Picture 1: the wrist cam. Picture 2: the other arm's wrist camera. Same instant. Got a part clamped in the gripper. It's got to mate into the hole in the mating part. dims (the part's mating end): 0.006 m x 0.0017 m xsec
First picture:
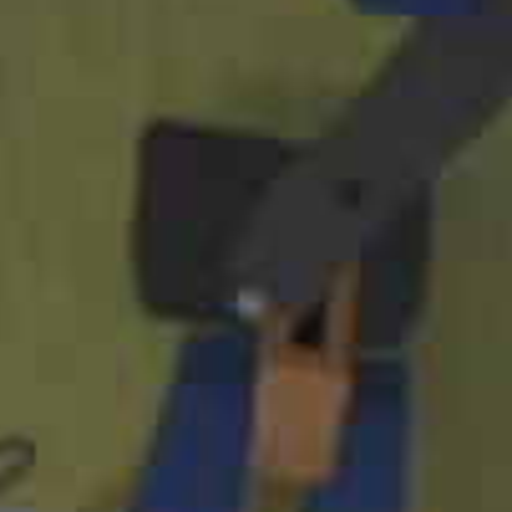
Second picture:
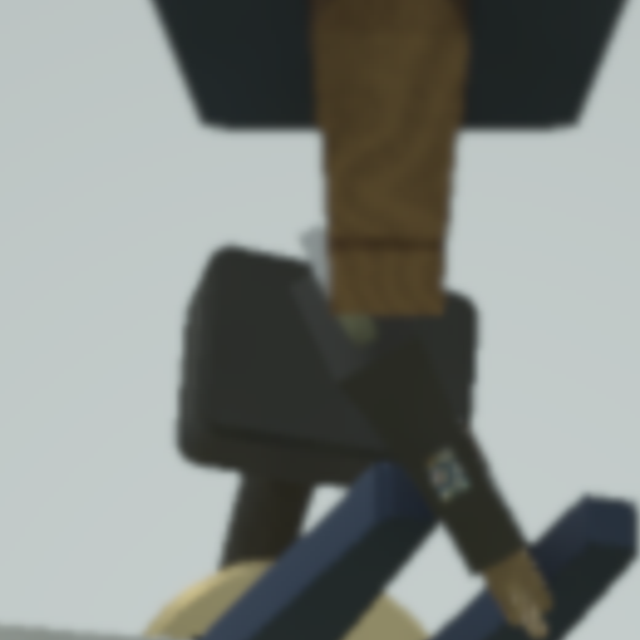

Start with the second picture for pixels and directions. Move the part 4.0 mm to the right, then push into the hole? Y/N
No. Swing the part's back end 18° to the left, pivoting on its tip. Roll it 24° anticlockwise, as seen from its back end. Then make that move, and slide it straight in.
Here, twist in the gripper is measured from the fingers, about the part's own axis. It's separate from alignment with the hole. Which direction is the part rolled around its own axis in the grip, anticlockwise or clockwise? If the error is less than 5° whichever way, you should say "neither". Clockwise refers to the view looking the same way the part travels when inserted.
clockwise
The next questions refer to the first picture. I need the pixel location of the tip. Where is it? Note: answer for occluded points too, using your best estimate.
(258, 286)
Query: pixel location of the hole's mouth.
(310, 308)
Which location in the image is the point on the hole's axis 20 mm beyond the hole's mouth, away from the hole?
(333, 163)
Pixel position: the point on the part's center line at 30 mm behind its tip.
(442, 77)
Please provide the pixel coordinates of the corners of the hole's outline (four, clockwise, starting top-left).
(296, 266), (329, 271), (324, 350), (291, 345)
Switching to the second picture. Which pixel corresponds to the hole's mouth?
(386, 238)
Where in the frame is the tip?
(323, 261)
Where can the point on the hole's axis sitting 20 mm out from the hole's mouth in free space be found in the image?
(384, 399)
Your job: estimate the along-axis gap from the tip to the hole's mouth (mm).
2.8 mm
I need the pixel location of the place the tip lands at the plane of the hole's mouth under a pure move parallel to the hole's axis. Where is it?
(322, 234)
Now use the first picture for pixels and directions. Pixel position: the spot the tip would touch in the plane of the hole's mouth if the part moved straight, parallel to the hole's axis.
(257, 303)
